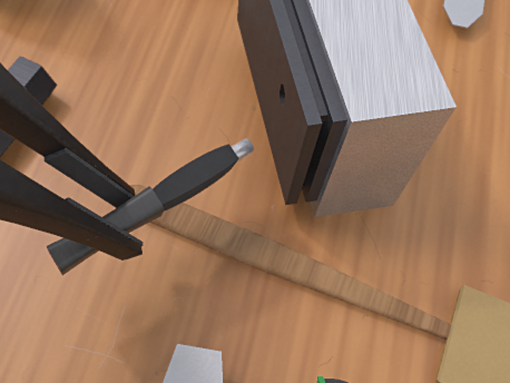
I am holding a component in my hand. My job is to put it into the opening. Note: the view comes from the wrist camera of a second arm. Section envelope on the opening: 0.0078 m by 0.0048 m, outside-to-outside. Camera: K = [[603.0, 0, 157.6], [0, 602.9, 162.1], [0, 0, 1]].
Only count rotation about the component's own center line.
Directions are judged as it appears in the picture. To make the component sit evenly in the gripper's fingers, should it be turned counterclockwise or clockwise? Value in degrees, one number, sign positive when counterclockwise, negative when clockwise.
+14
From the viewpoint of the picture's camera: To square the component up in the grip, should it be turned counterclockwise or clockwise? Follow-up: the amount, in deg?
Counterclockwise, 14°
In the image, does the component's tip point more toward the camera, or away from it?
Away
